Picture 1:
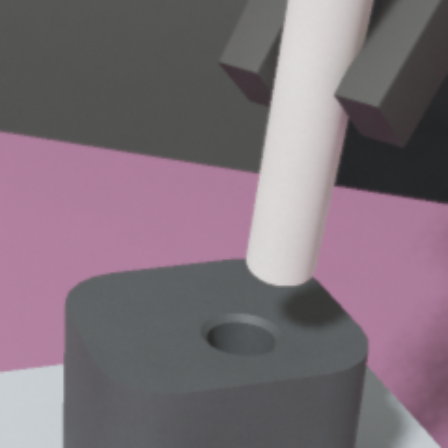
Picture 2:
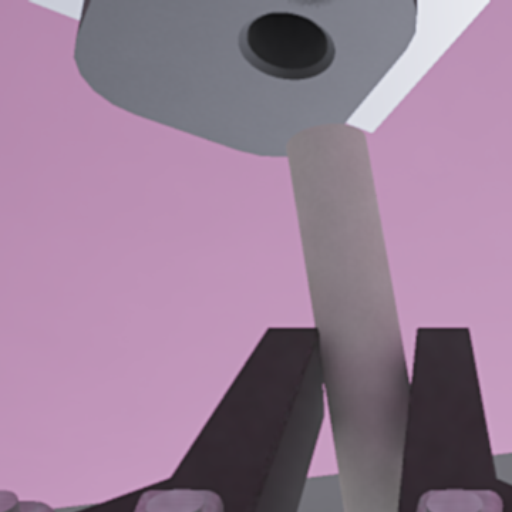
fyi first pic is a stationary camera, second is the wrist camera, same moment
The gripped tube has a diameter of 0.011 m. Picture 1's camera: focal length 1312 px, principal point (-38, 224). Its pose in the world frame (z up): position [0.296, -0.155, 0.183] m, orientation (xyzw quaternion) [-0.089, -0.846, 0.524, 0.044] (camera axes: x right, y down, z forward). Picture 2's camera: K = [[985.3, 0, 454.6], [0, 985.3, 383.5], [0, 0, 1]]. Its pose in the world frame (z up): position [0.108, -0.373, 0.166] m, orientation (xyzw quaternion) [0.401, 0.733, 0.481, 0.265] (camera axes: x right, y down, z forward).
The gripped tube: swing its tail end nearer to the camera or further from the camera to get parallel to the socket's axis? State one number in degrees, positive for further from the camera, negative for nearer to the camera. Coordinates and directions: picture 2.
-9
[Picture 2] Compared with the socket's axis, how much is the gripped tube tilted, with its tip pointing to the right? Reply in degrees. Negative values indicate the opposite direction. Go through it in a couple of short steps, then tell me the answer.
Tip at (326, 143)
50 mm back along its center line: (387, 502)
If it were straight, that would be at (303, 494)
The difference has a component of 88.4 px to the right
At about 8.23 px/mm, that's 88.4 / 8.23 = 10.7 mm
Its tail end leans asin(10.7 / 50) = 12° that way, so its tip points to the left
So: -12
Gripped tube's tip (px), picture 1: (281, 262)
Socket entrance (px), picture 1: (241, 334)
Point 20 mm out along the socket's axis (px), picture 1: (250, 229)
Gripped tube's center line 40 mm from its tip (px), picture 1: (320, 55)
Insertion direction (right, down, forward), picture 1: [0.02, 0.89, 0.45]
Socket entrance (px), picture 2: (287, 47)
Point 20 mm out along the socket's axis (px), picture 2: (276, 163)
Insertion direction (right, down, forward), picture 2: [0.00, -0.92, 0.40]
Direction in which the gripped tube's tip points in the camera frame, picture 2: [-0.18, -0.96, 0.21]
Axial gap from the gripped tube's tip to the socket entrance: 16.5 mm
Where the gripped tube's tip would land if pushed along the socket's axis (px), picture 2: (332, 49)
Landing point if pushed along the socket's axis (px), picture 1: (272, 349)
